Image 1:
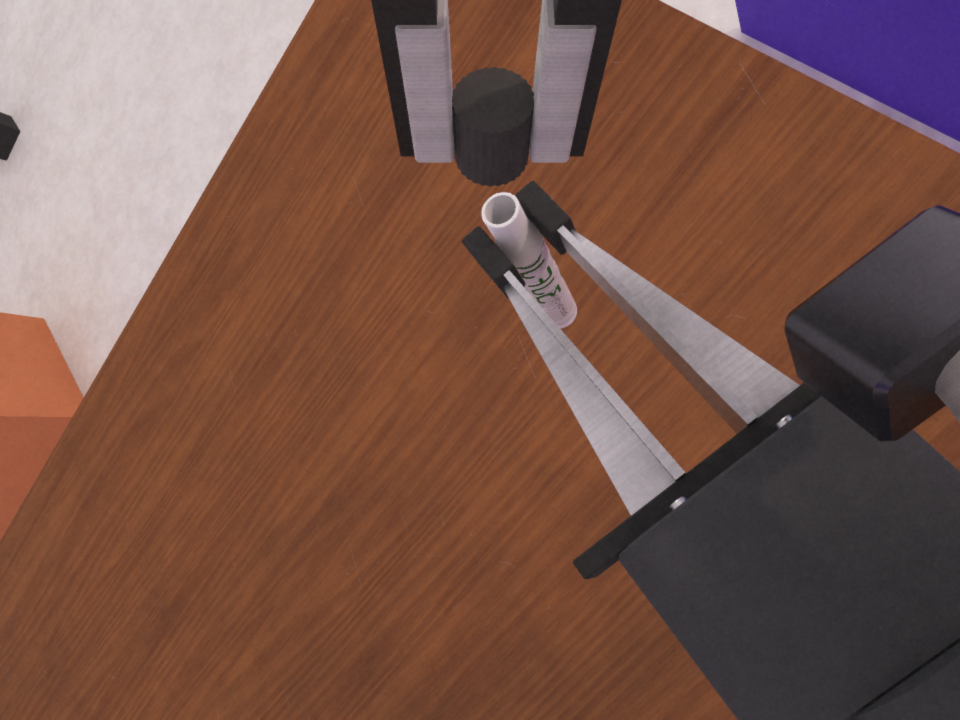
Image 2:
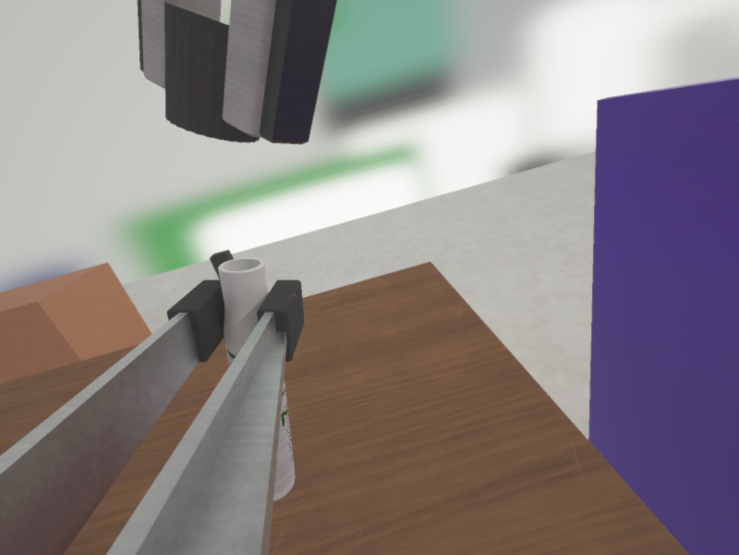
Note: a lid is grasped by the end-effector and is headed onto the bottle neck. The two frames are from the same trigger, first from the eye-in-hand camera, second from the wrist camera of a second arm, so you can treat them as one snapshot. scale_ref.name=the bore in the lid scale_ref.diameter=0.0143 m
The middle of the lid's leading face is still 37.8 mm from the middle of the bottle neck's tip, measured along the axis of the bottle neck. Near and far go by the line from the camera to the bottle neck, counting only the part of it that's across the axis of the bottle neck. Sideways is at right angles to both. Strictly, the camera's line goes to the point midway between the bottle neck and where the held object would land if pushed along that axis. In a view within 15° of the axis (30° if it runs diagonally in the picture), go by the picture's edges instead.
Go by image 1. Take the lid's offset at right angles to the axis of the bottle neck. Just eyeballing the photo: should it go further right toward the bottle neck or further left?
It should go further left.
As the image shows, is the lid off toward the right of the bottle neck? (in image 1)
Yes
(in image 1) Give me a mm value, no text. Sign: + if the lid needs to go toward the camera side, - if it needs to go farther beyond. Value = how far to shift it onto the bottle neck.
-10.8
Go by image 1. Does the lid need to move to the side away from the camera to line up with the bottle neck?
Yes
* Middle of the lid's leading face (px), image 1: (491, 155)
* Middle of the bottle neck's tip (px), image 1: (500, 209)
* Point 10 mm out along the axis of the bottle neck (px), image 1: (490, 193)
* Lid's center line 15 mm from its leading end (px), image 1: (492, 115)
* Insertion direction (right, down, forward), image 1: [0.33, 0.29, 0.90]
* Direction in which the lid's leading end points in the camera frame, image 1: [0.00, 0.34, 0.94]
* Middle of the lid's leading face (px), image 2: (215, 127)
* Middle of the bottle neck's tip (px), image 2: (241, 264)
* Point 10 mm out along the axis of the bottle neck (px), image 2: (236, 232)
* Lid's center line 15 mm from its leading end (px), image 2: (220, 52)
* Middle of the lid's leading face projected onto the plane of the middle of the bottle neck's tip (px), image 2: (238, 279)
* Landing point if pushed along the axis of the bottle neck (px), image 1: (527, 225)
